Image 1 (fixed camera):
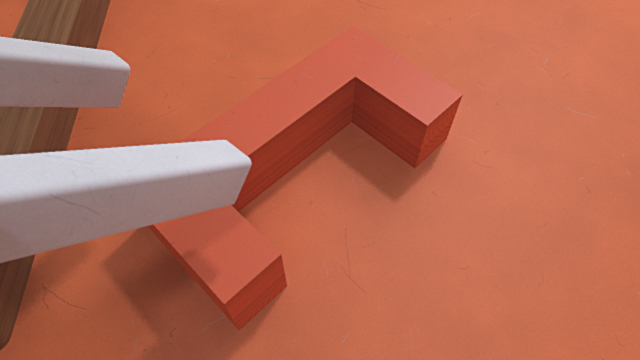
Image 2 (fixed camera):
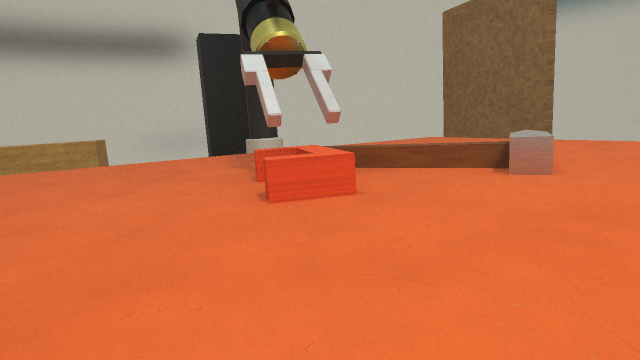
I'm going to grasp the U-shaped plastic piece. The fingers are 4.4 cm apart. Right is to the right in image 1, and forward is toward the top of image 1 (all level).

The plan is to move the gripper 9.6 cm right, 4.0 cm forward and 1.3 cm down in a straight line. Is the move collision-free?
Yes
